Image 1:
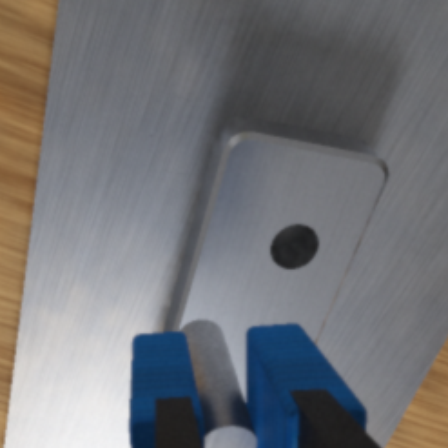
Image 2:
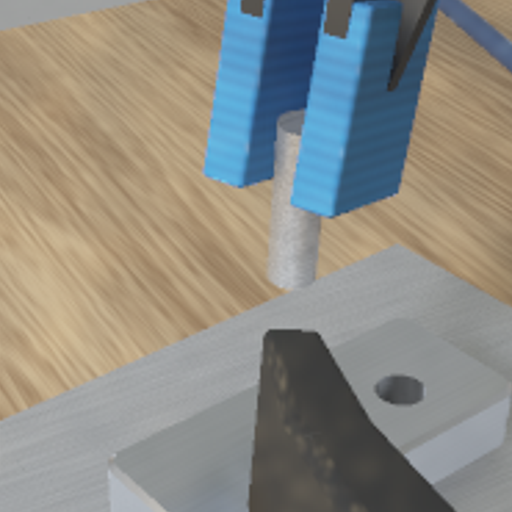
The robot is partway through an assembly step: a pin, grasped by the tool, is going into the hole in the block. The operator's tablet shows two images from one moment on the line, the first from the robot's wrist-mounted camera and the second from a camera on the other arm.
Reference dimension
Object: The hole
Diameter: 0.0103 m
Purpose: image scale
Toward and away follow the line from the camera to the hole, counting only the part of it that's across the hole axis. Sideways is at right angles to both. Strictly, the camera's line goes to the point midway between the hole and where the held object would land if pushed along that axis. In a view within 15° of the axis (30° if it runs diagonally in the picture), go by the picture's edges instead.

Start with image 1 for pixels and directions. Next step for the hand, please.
Swing the pin's tail end 3 degrees to the left and 2 degrees nearer to the camera, pivoting on its leading end. Shift the pin 24 mm to the right and 1 mm nearer to the camera. Then push it straight in.
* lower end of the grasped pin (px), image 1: [199, 340]
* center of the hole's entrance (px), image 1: [294, 247]
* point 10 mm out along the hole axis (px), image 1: [304, 267]
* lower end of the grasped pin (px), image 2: [291, 274]
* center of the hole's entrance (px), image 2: [400, 390]
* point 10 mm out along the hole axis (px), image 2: [405, 349]
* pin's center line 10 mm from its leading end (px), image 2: [295, 231]
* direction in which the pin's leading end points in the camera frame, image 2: [0.00, 0.76, 0.65]
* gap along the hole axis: 23 mm
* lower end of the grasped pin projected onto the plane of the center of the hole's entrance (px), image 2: [287, 370]
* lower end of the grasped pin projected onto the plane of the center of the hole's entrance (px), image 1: [191, 287]
